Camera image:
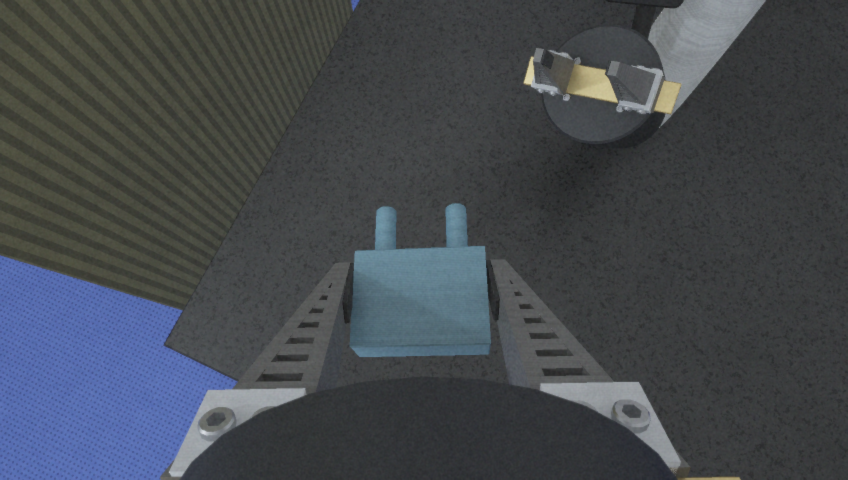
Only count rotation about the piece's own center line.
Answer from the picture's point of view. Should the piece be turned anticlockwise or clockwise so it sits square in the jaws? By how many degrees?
clockwise, 5 degrees
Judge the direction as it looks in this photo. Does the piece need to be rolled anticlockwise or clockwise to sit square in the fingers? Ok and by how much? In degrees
clockwise, 5 degrees
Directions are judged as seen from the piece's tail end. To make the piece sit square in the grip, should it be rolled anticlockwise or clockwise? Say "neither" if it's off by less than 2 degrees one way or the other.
clockwise
